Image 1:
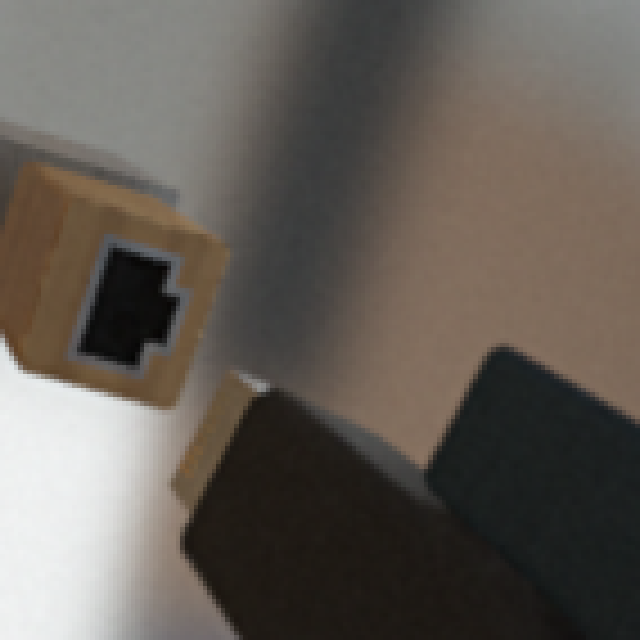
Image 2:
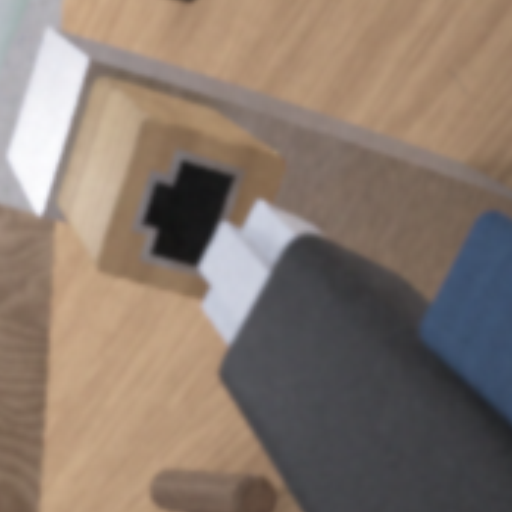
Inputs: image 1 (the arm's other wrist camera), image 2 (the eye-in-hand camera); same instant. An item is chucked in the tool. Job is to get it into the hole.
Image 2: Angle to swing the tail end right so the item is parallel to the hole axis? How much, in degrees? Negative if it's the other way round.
-1

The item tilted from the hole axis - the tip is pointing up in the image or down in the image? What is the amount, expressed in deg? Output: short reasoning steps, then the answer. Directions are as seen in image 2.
Tip at (257, 265)
30 mm back along its center line: (384, 413)
If it were straight, that would be at (381, 396)
The difference has a component of 18.3 px down in the image
At about 12.71 px/mm, that's 18.3 / 12.71 = 1.4 mm
Its tail end leans asin(1.4 / 30) = 3° that way, so its tip points up in the image
Answer: 3 degrees up

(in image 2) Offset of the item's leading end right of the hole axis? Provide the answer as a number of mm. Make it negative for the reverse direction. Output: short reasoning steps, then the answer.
Tip at (257, 265), hole at (192, 215)
Gap along the axis ≈ 31.0 mm
Pushed straight in, it lands at (175, 182)
Its miss has a component of 19.3 px left
Scale that way ≈ 7.91 px/mm
Offset = 19.3 / 7.91 = 2.4 mm
Answer: -2.4

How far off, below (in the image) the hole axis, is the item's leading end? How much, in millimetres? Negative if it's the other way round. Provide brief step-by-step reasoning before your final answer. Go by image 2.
Tip at (257, 265), hole at (192, 215)
Gap along the axis ≈ 31.0 mm
Pushed straight in, it lands at (175, 182)
Its miss has a component of 32.2 px up in the image
Scale that way ≈ 8.1 px/mm
Offset = 32.2 / 8.1 = 4.0 mm
Answer: -4.0

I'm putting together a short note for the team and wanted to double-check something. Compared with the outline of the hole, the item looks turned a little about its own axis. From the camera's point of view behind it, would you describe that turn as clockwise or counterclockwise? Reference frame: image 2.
Clockwise

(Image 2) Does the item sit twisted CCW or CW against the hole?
It sits twisted 8° CW.
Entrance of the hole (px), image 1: (124, 307)
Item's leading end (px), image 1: (229, 440)
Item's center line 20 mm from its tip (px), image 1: (307, 521)
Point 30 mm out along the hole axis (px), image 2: (272, 300)
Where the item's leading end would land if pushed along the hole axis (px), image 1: (143, 343)
